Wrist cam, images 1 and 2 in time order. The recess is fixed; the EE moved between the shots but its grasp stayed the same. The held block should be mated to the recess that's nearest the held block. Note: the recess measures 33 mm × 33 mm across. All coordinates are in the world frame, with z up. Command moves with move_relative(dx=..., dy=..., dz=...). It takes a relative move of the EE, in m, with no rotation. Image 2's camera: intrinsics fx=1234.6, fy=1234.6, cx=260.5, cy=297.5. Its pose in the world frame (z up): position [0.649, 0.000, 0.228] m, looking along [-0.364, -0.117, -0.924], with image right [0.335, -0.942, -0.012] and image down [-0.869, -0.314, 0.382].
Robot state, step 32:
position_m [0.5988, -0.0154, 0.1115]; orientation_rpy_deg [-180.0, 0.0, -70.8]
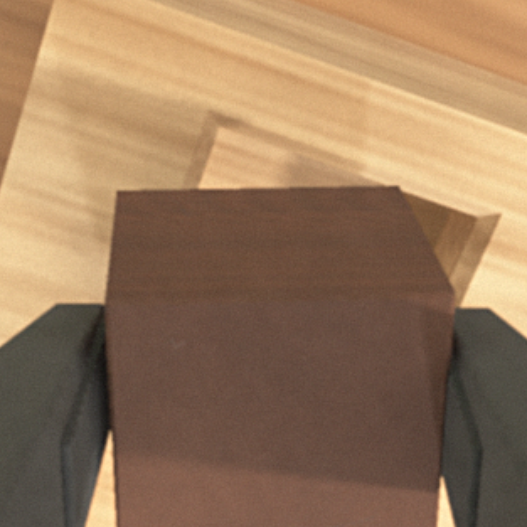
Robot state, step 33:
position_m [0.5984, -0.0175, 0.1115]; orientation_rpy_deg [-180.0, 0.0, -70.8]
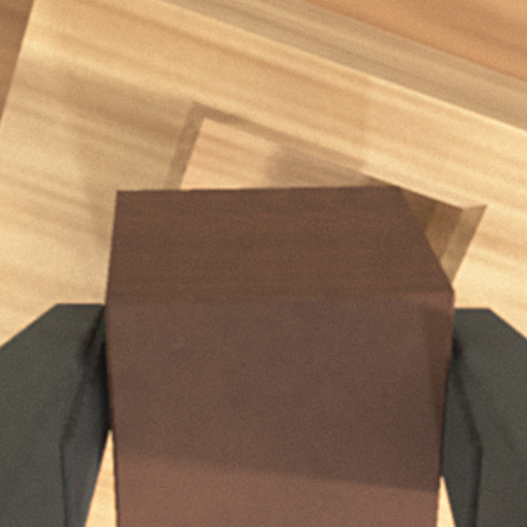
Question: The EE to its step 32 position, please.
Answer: move_relative(dx=0.0004, dy=0.0021, dz=0.0000)
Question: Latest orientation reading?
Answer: [-180.0, 0.0, -70.8]
